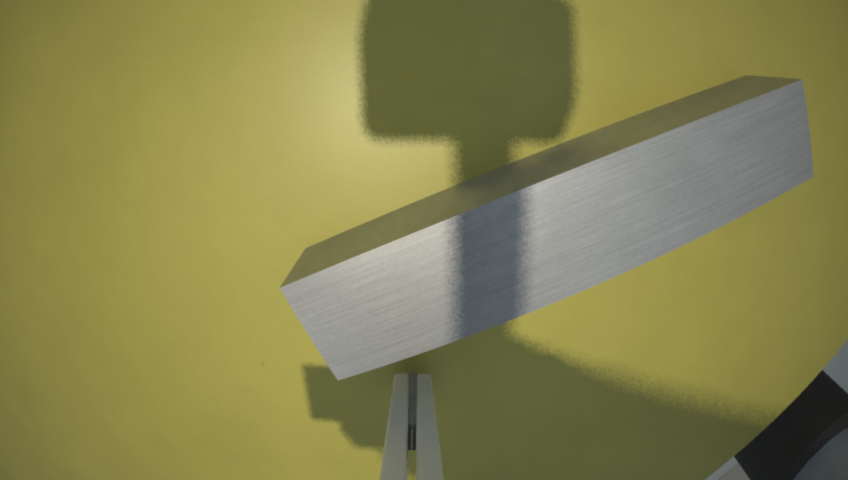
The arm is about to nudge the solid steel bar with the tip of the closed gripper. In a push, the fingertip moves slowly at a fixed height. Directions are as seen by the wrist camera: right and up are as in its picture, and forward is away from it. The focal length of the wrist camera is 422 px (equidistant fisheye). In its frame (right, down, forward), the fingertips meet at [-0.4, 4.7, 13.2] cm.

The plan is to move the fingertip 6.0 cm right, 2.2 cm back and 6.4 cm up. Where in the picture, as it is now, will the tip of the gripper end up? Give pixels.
[624, 181]

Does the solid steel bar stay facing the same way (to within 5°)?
Yes.
